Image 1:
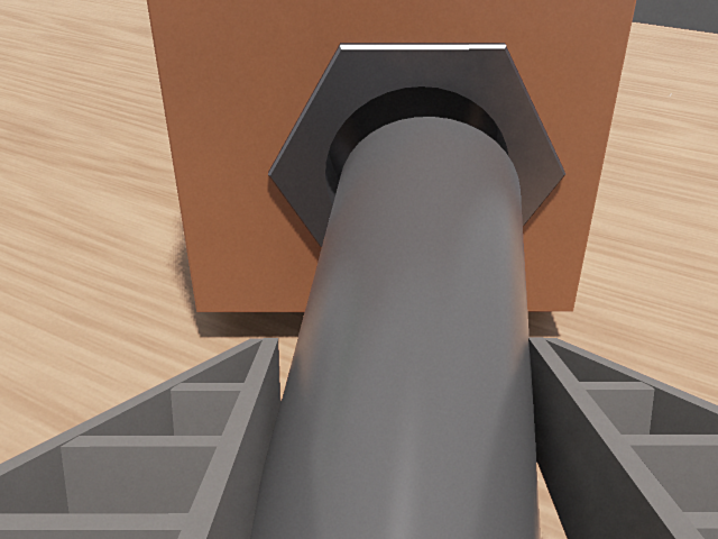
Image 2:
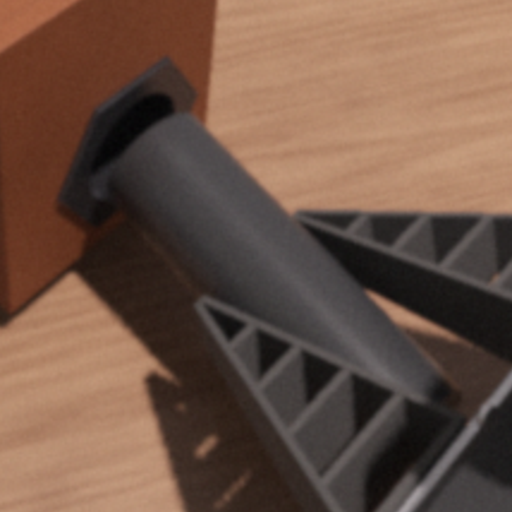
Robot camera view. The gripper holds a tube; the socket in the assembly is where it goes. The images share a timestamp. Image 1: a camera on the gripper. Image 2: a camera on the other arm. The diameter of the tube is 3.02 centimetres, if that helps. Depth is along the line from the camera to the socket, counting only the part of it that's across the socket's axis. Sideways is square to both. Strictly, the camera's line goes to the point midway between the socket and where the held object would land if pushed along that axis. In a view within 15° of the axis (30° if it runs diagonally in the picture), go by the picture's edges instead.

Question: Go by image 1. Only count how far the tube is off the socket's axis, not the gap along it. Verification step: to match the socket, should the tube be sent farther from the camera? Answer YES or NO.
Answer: NO

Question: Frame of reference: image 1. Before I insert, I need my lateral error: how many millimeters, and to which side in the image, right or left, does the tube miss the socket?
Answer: 1.3 mm, right

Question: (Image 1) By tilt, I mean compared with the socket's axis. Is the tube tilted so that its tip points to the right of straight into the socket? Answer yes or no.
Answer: yes

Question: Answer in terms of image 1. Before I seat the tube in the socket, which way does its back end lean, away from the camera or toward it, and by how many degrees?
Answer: Away from the camera, by 6 degrees.

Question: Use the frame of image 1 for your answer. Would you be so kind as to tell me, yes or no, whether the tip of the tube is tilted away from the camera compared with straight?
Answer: No
